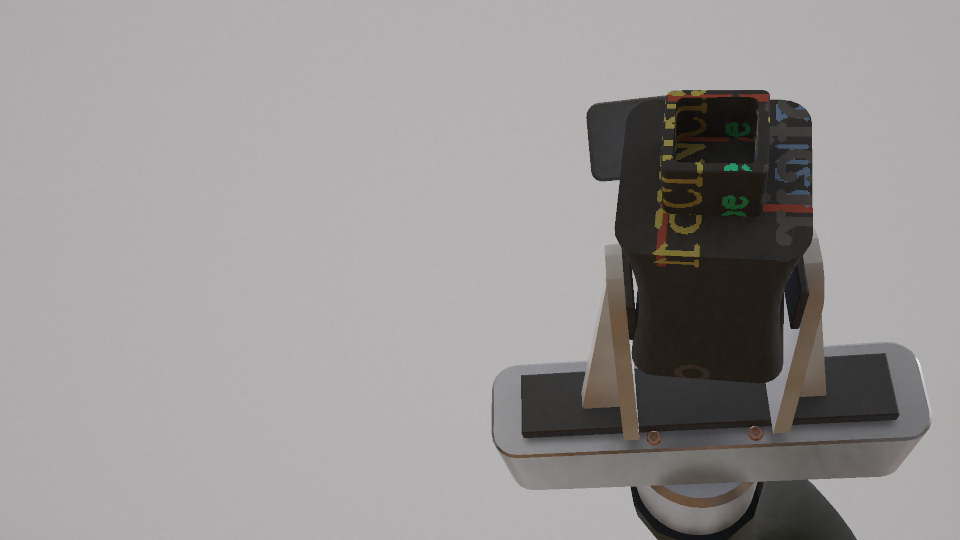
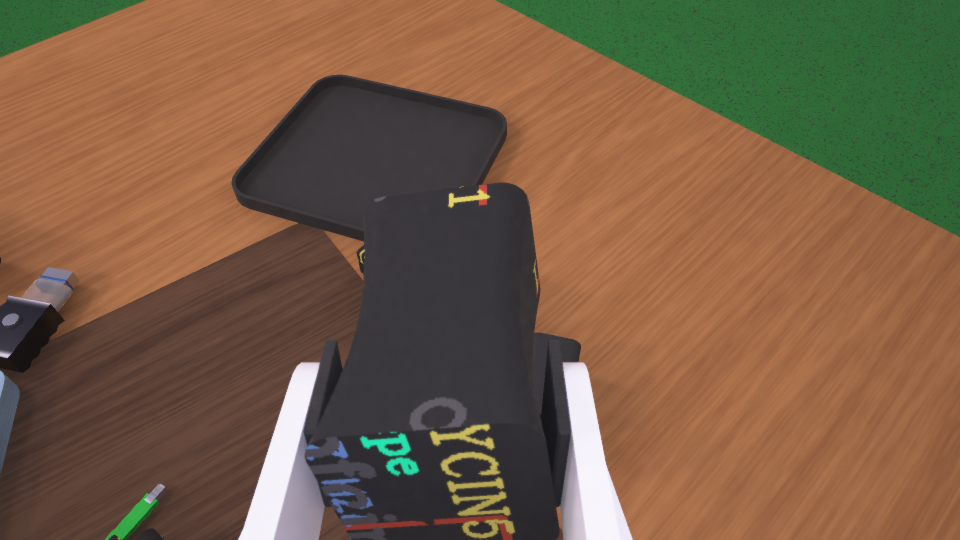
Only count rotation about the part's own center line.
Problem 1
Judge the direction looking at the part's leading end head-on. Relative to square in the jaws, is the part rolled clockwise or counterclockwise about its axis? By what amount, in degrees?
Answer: 9° clockwise

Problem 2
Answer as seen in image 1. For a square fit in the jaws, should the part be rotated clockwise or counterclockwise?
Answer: Counterclockwise

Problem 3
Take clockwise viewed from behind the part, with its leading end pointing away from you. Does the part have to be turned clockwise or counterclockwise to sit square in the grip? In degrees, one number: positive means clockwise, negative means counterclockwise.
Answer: 9

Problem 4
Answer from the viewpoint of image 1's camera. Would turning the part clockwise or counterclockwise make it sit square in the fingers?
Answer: Counterclockwise
